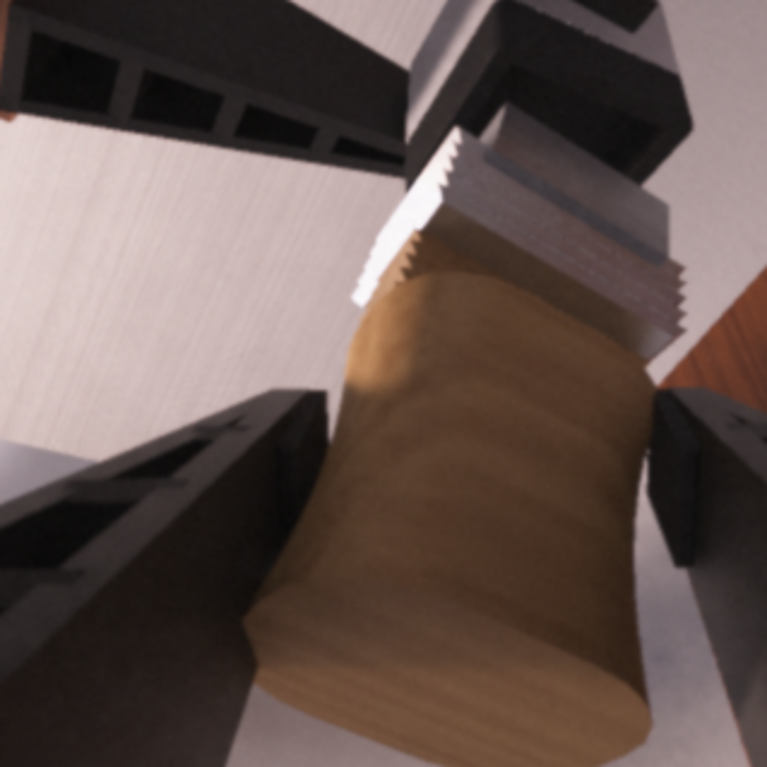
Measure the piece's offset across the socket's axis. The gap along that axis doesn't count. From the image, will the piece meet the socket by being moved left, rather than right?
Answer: No

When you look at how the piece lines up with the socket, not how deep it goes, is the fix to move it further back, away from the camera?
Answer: Yes

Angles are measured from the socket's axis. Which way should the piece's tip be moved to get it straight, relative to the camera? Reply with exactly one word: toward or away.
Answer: toward

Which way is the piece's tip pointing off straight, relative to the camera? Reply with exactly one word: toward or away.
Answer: away

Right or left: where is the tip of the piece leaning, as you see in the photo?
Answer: right

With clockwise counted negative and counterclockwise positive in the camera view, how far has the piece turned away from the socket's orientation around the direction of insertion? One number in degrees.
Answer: -2°

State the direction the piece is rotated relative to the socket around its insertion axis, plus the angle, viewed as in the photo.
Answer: clockwise, 2°

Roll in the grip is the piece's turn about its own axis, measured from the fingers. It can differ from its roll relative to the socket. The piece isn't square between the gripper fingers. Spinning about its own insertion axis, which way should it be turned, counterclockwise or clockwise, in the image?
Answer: counterclockwise

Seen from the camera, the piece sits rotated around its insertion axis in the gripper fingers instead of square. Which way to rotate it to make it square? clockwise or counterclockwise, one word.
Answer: counterclockwise

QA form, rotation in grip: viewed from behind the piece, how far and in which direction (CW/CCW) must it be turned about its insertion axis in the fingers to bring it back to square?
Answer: 31° CCW
